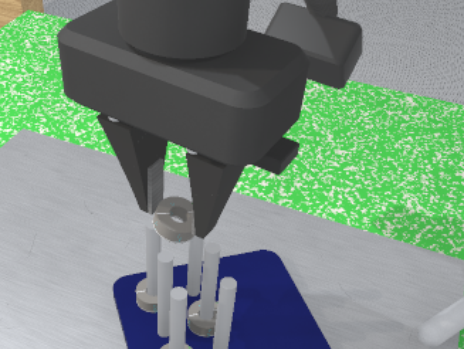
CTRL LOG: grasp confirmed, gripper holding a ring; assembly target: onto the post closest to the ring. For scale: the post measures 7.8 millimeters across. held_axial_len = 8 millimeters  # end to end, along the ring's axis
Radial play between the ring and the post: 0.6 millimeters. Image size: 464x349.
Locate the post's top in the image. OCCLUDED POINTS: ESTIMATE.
(165, 256)
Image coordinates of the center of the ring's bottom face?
(174, 225)
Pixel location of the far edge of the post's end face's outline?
(165, 250)
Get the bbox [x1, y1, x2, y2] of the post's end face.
[157, 251, 173, 262]
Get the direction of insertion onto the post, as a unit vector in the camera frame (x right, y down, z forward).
[-0.05, 0.71, 0.70]
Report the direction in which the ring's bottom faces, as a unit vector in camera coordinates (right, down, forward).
[-0.29, 0.57, 0.77]
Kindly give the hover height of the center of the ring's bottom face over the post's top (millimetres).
22.0 mm
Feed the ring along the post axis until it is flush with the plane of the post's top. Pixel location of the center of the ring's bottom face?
(173, 259)
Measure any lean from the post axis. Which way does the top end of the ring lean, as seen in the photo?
Right
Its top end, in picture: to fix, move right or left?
left
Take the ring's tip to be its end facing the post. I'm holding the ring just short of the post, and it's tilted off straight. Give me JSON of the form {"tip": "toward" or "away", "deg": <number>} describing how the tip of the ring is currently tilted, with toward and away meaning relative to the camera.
{"tip": "away", "deg": 9}
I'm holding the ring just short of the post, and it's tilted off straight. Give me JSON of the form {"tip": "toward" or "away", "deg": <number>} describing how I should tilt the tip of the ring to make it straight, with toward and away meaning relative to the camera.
{"tip": "toward", "deg": 9}
